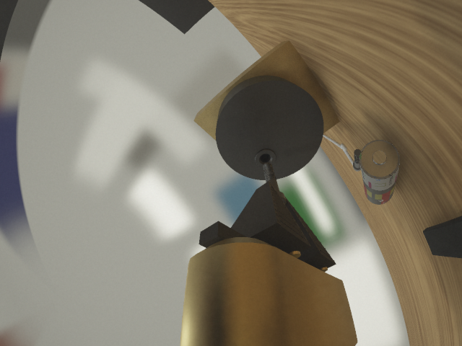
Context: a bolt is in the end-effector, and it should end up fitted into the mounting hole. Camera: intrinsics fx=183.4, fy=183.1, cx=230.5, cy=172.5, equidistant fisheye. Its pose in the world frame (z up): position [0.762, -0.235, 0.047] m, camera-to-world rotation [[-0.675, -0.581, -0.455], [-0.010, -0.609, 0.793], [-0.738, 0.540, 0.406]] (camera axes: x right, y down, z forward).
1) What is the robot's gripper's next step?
Swing the bolt's back end 3° away from the camera, pivoting on its leading end. Shift the bolt 0.8 mm away from the camera. Then guide it straight in.
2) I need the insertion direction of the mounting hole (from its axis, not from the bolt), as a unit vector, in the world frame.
[0.00, 1.00, 0.00]
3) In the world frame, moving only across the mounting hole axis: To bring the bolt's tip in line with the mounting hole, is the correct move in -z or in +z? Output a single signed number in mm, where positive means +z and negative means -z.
0.0
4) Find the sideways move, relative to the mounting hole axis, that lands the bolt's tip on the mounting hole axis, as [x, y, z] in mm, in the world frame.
[-0.9, 0.0, 0.0]
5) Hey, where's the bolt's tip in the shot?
(267, 166)
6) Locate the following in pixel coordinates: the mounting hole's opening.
(265, 159)
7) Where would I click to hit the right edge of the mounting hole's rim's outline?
(270, 157)
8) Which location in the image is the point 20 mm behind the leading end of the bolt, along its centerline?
(271, 181)
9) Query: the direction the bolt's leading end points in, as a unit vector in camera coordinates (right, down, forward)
[0.02, -0.57, 0.82]
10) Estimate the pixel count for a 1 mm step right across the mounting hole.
1.1
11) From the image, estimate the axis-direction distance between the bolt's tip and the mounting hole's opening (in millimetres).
11.9 mm
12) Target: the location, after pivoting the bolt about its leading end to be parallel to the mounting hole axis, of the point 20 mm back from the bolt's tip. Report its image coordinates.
(271, 182)
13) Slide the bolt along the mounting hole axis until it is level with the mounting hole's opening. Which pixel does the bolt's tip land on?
(265, 158)
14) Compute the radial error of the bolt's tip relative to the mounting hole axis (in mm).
0.9 mm
